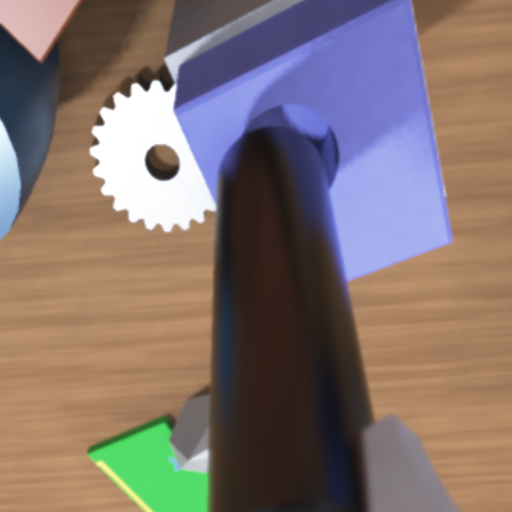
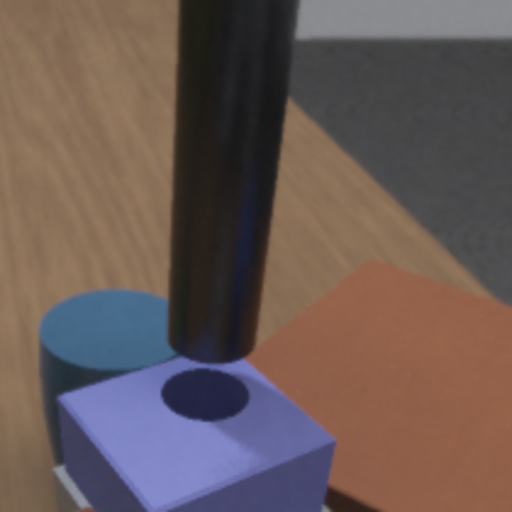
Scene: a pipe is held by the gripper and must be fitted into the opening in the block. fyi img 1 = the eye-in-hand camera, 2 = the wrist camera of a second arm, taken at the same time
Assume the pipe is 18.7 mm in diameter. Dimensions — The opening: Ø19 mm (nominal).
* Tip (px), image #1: (270, 187)
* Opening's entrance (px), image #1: (286, 163)
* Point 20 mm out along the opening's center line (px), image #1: (291, 219)
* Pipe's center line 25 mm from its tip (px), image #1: (277, 265)
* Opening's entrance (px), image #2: (205, 393)
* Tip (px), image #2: (211, 338)
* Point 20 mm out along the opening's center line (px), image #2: (209, 312)
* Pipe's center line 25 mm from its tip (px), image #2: (220, 224)
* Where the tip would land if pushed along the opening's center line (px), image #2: (208, 384)
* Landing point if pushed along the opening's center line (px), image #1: (269, 156)
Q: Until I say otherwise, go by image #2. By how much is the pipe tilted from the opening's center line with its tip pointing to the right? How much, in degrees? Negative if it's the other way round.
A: -1
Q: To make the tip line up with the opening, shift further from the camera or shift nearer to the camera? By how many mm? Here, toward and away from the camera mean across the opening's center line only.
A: Nearer, 3 mm
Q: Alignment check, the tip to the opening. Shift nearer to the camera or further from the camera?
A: Nearer
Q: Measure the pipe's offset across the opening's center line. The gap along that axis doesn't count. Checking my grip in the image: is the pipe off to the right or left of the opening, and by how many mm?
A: Right, 1 mm
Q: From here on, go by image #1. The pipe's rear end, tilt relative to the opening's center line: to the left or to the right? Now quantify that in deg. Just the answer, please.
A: Right, 1°
